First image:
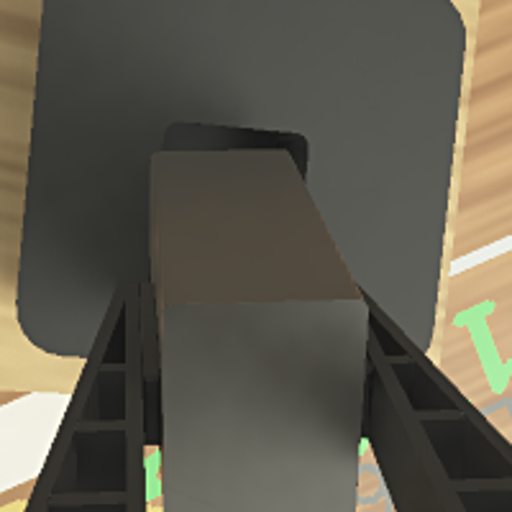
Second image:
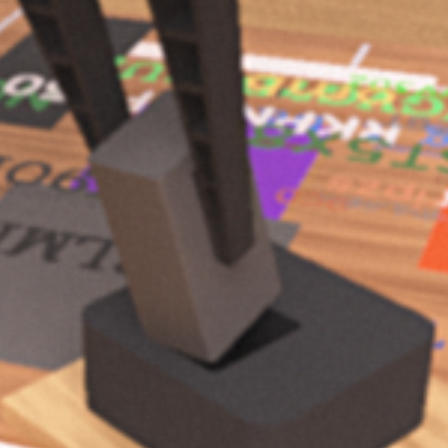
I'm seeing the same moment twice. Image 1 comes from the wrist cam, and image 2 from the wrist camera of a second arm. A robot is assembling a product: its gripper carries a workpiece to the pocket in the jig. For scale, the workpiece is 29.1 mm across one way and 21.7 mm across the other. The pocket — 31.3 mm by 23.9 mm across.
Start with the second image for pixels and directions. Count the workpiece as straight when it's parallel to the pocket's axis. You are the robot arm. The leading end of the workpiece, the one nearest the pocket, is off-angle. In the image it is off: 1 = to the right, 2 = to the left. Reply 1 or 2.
1
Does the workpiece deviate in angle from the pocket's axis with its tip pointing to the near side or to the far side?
far side
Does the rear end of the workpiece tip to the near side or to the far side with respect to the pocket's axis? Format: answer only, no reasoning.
near side
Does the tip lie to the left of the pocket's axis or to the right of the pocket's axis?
left
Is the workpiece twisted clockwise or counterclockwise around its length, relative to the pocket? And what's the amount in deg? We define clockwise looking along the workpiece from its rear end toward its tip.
counterclockwise, 7 degrees
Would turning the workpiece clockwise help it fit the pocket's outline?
Yes.
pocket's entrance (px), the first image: (229, 223)
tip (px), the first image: (219, 238)
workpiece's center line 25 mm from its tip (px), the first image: (235, 309)
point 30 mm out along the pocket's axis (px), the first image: (270, 248)
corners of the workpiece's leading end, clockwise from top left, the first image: (148, 151), (290, 149), (285, 320), (151, 324)
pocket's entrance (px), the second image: (225, 329)
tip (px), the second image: (213, 313)
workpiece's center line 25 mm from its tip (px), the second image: (191, 232)
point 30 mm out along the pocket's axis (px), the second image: (229, 221)
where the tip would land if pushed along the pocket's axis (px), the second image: (213, 329)
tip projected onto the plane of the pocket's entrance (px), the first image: (214, 235)
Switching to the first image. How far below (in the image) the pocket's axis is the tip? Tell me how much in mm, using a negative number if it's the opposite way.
2
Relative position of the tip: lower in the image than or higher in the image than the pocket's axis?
lower
